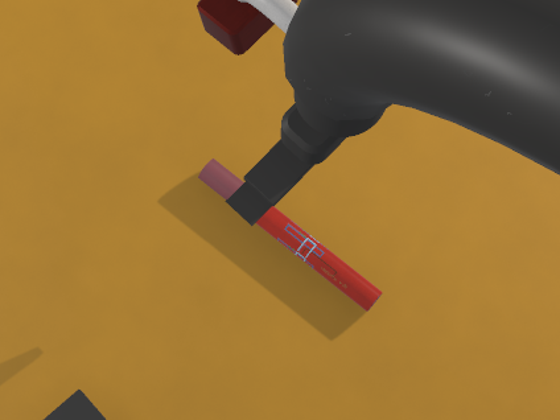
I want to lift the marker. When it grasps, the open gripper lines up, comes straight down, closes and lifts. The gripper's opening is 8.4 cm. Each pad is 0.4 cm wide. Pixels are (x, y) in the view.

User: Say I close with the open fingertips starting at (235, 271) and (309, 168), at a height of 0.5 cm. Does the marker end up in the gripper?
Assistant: Yes.
